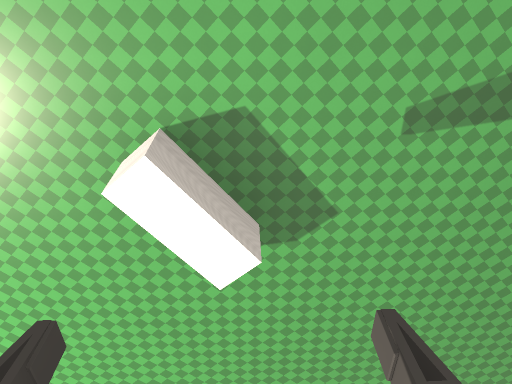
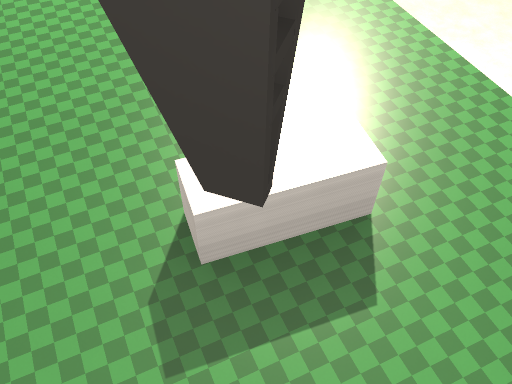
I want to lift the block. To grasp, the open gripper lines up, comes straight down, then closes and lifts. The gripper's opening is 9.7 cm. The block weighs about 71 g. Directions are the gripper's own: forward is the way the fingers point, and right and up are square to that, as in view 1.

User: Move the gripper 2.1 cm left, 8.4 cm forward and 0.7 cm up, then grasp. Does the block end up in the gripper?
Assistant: Yes.

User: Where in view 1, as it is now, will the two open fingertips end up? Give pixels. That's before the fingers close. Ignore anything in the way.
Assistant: (87, 185) and (282, 180)

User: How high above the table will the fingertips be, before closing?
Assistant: 1.7 cm
